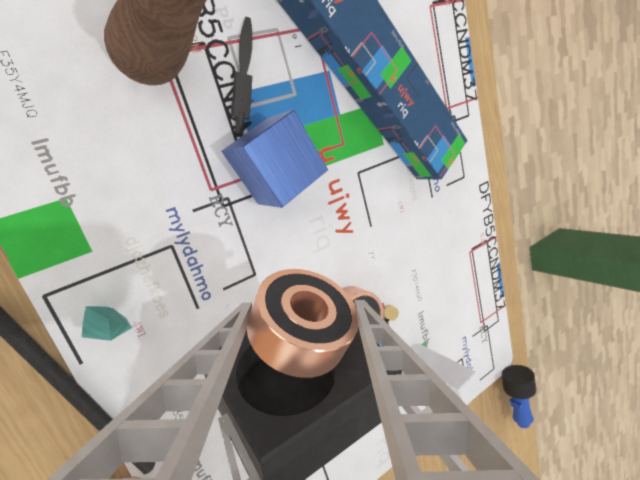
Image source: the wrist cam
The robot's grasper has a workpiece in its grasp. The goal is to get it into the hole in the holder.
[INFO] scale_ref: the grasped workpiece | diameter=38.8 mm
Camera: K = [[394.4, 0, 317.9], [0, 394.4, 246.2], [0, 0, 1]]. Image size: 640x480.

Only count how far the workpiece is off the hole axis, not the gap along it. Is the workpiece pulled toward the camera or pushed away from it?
pushed
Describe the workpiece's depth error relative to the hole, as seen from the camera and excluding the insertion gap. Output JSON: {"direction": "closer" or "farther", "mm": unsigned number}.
{"direction": "farther", "mm": 6.6}
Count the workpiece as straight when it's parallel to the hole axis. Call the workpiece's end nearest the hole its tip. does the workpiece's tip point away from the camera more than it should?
yes
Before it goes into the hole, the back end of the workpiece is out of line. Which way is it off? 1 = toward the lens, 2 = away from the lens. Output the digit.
1
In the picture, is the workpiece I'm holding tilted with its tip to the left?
Yes
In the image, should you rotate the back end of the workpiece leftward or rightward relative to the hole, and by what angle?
Leftward, 19.9°
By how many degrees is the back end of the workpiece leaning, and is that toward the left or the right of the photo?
19.9°, toward the right.
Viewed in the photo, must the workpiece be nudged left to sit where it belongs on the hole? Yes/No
Yes
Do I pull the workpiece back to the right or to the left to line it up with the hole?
left
